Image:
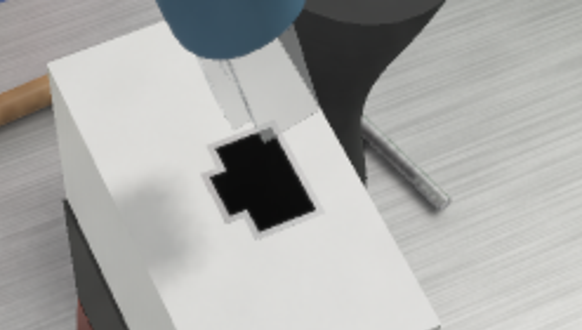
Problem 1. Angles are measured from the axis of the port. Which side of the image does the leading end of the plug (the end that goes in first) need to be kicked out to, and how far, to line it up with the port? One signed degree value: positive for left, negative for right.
17°
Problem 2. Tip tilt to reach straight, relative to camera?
4° toward the camera.
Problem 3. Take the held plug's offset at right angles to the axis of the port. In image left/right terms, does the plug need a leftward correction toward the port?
No
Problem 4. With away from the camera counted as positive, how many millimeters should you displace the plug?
-1.4 mm
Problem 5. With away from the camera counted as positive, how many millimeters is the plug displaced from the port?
1.4 mm
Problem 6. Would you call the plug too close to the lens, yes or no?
No
